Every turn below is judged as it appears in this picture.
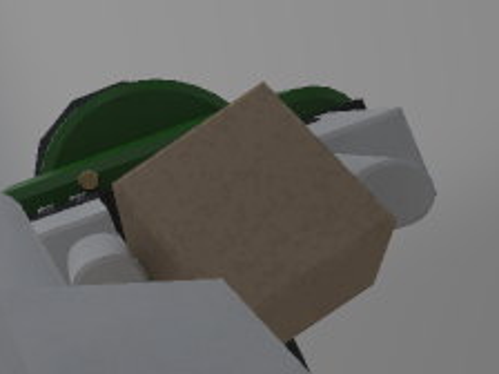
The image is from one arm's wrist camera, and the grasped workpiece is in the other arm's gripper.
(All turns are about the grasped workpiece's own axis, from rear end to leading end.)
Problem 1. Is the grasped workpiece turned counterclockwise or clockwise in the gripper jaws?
Counterclockwise
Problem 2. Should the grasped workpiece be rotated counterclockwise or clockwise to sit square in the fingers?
Clockwise
